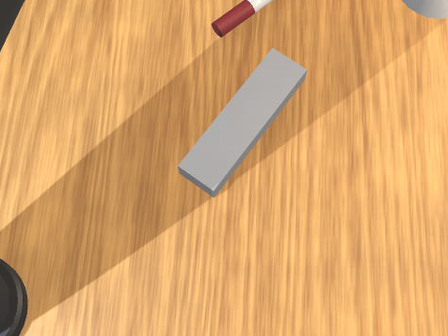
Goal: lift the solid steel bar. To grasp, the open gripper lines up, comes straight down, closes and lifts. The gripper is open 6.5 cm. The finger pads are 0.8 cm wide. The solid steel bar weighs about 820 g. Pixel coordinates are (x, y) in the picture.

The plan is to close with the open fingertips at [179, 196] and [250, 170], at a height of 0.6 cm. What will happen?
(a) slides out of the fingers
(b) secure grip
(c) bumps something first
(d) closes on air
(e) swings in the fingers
a
